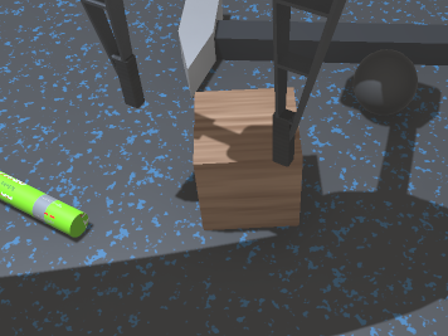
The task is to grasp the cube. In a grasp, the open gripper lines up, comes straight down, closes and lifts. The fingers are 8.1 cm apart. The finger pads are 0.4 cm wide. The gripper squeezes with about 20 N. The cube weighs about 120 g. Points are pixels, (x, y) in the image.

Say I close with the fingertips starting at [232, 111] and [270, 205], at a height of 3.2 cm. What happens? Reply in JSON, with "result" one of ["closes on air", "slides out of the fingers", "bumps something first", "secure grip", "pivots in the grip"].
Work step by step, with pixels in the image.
Way in: clear.
The fingers overlap it by 2.7 cm from their tips.
Width at the pads: 6.1 cm
Once gripped, the pads press on it about 15° from head-on.
Weight: about 120 g
Center of mass: [247, 159], 0.2 cm horizontally from the middle of where it's gripped
The pads can hold that.
Answer: {"result": "secure grip"}
